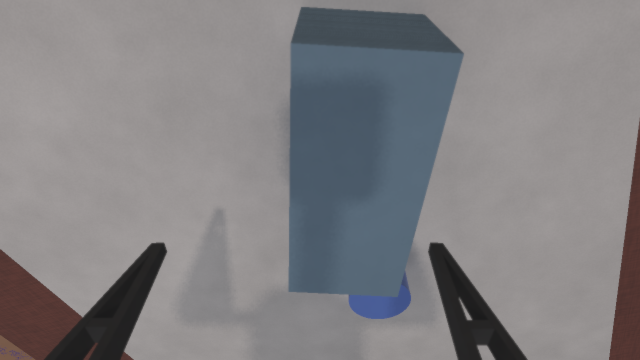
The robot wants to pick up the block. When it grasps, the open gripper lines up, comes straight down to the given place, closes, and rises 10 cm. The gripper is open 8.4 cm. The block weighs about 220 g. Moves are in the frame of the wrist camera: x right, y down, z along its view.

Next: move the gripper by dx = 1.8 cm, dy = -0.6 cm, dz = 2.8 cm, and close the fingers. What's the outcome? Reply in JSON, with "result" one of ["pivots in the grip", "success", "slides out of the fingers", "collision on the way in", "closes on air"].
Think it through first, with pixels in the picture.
Open fingertips: [240, 220] and [454, 219]
Their height above the table: 4.3 cm
Way in: clear.
The fingers overlap it by 0.8 cm from their tips.
Width at the pads: 4.7 cm
Once gripped, the pads press on it about 5° from head-on.
Weight: about 220 g
Center of mass: [352, 161], 1.6 cm horizontally from the middle of where it's gripped
The pads can hold that.
Answer: {"result": "success"}

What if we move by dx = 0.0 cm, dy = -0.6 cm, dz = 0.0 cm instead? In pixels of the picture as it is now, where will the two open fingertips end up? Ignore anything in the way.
[165, 229] and [429, 229]

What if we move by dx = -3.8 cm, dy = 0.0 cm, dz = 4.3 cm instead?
[120, 229] and [312, 229]

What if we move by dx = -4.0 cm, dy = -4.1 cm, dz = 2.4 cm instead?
[87, 129] and [305, 128]
